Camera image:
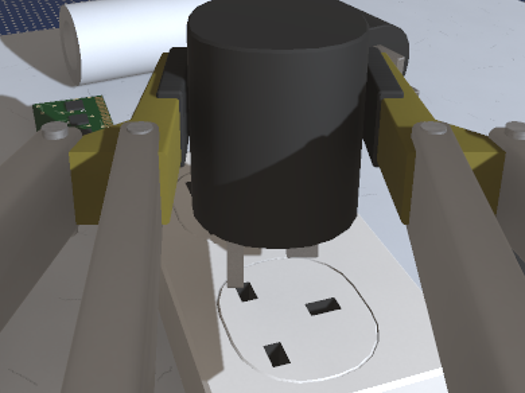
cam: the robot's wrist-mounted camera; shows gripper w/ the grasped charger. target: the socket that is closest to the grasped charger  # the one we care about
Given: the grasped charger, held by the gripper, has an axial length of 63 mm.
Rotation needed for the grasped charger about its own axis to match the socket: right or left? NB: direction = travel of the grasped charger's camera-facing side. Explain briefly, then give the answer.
Across its bottom, its midline runs from (228, 254) to (317, 254)
Matched to the socket, that would run from (230, 262) to (313, 245)
So it's rolled about 19° left
Answer: right
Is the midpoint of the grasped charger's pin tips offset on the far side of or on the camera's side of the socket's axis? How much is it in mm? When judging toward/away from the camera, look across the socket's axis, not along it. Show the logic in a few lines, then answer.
Bottom at (272, 254), socket at (295, 312)
Gap along the axis ≈ 10.2 mm
Pushed straight in, it lands at (271, 284)
Its miss has a component of 25.8 px away from the camera
Scale that way ≈ 2.73 px/mm
Offset = 25.8 / 2.73 = 9.5 mm
Answer: far side, 9.5 mm
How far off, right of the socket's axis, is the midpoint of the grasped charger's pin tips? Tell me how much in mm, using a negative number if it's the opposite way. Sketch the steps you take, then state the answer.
Bottom at (272, 254), socket at (295, 312)
Gap along the axis ≈ 10.2 mm
Pushed straight in, it lands at (271, 284)
Its miss has a component of 26.5 px left
Scale that way ≈ 3.89 px/mm
Offset = 26.5 / 3.89 = 6.8 mm
Answer: -6.8
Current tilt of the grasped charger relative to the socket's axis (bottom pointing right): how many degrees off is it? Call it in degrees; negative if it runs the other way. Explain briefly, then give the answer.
Bottom at (272, 254)
50 mm back along its center line: (276, 72)
If it were straight, that would be at (281, 78)
The difference has a component of 6.0 px left
At about 4.36 px/mm, that's 6.0 / 4.36 = 1.4 mm
Its top leans asin(1.4 / 50) = 2° that way, so its bottom points right
Answer: 2
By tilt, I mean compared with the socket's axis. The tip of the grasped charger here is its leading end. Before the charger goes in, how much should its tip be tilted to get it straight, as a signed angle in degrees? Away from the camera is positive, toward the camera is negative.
+4°
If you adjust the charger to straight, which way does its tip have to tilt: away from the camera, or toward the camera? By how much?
Away from the camera, 4 degrees
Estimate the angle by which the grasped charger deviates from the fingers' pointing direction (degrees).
90°
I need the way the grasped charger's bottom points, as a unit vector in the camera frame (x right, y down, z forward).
[0.00, 0.93, 0.37]
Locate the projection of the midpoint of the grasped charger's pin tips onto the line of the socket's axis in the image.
(298, 281)
